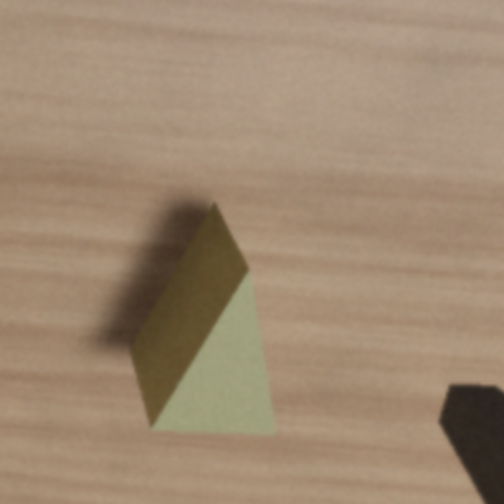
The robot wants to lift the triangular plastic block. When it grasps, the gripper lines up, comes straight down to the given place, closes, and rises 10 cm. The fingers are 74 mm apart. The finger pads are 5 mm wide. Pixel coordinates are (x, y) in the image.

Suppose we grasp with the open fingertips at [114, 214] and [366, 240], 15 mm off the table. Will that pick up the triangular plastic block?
Yes
